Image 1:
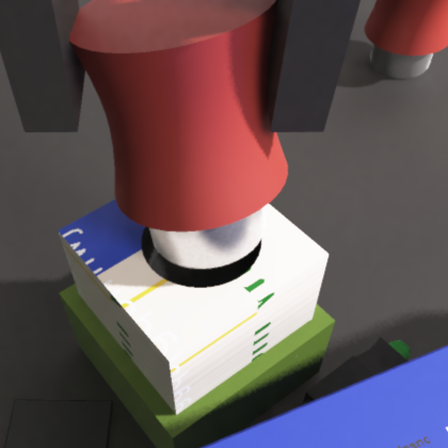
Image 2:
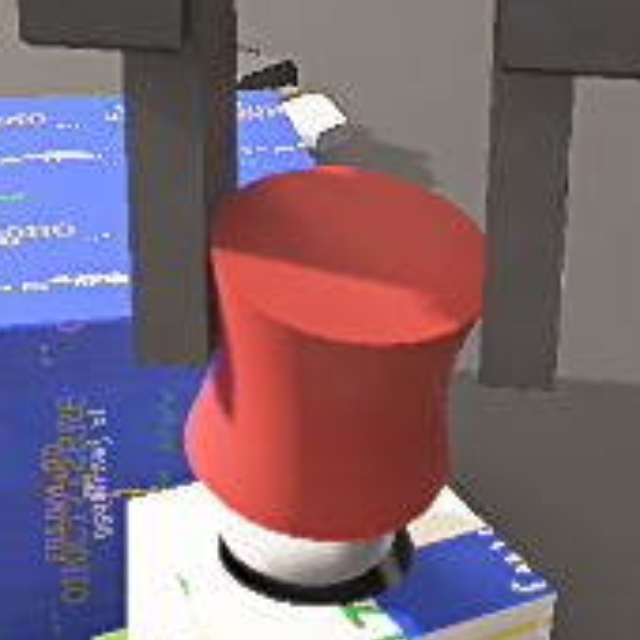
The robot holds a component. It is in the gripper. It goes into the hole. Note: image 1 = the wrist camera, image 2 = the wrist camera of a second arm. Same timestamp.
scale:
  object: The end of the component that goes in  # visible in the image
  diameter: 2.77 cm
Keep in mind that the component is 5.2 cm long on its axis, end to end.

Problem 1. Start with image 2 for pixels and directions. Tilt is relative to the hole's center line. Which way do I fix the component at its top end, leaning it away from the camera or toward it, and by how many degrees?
Away from the camera, 11°
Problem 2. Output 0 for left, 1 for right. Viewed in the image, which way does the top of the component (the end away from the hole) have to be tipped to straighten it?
0
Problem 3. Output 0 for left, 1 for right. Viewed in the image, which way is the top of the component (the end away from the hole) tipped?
1
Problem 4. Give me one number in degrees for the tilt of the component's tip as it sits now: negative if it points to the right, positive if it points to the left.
+6°
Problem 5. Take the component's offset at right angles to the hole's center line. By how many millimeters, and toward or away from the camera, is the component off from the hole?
1 mm away from the camera.
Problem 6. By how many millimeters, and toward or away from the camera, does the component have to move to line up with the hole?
1 mm toward the camera.
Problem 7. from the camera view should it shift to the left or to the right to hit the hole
to the right
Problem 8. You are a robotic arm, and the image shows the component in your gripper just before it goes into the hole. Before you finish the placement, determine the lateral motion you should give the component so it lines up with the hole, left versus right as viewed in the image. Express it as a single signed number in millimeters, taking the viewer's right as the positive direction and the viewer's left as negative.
+2 mm
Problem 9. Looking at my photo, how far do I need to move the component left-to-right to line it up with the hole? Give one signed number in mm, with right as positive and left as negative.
+2 mm
